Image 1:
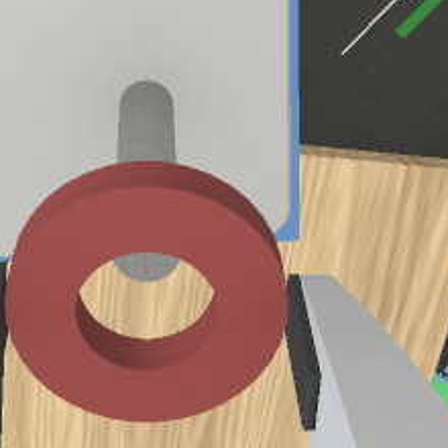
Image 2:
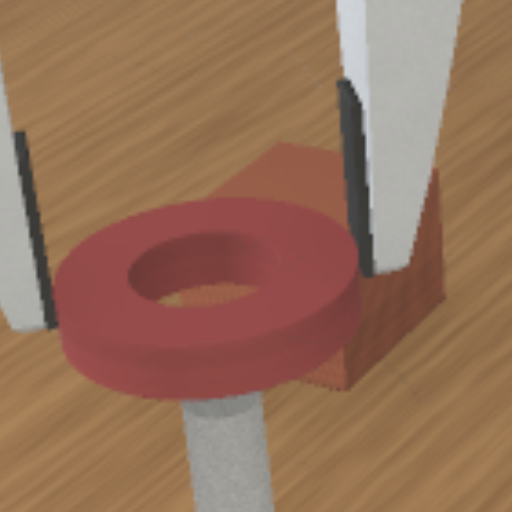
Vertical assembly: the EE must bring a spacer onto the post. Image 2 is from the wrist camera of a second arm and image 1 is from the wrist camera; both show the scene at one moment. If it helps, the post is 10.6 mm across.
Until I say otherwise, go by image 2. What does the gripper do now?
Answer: It's lined up and straight, so push it straight on.
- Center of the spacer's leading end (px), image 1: (146, 283)
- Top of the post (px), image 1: (146, 253)
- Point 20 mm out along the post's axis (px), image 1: (146, 326)
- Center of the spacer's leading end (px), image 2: (211, 321)
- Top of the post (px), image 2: (221, 397)
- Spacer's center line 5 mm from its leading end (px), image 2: (206, 287)
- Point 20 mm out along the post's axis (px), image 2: (204, 263)
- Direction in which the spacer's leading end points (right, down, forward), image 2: [0.12, 0.82, 0.56]
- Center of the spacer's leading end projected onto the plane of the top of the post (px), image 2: (219, 392)
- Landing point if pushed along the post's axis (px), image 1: (146, 245)
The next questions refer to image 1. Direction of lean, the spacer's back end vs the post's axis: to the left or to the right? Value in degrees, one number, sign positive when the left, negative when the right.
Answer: 0
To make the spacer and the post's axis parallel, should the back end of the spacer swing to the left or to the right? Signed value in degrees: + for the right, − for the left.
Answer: 0
